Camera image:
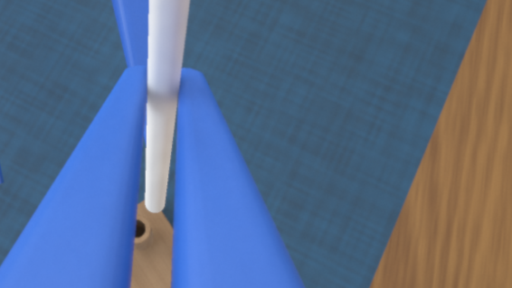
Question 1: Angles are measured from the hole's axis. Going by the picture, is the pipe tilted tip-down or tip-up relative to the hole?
tip-down
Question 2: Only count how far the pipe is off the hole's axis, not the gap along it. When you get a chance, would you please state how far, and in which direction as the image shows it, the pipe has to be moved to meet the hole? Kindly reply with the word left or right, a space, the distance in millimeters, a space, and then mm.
left 11 mm
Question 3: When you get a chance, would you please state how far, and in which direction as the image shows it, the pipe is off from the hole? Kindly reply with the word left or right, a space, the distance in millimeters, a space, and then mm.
right 11 mm
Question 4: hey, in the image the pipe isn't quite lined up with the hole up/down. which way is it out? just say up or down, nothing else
down
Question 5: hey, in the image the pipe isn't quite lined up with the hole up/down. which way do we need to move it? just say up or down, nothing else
up
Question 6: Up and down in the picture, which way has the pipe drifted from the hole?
Down
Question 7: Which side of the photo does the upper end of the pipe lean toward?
The right.
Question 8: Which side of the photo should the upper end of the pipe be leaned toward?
The left.
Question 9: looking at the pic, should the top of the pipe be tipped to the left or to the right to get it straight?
left
